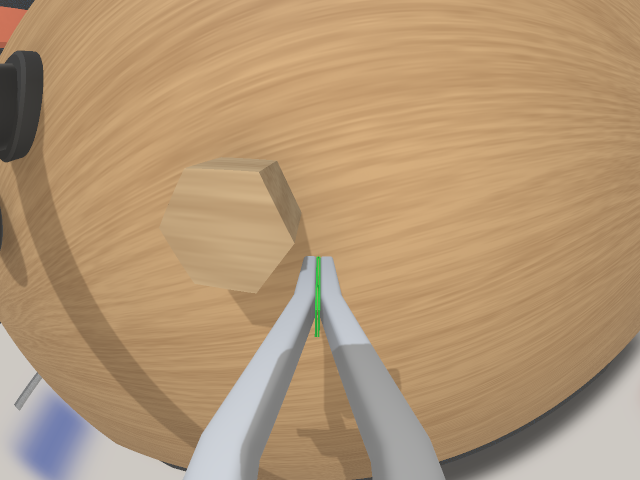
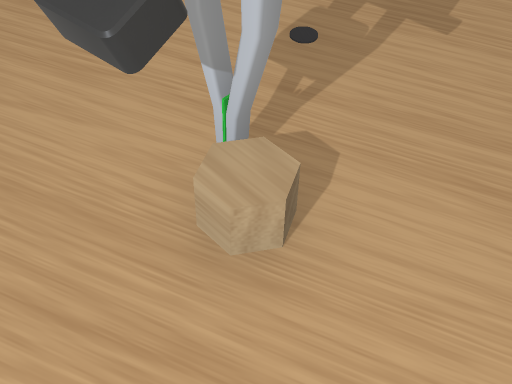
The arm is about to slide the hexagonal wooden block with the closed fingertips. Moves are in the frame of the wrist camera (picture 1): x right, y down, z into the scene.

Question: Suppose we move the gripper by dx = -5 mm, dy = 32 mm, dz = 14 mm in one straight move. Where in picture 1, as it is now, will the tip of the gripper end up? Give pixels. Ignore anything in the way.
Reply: (309, 325)

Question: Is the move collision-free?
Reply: Yes
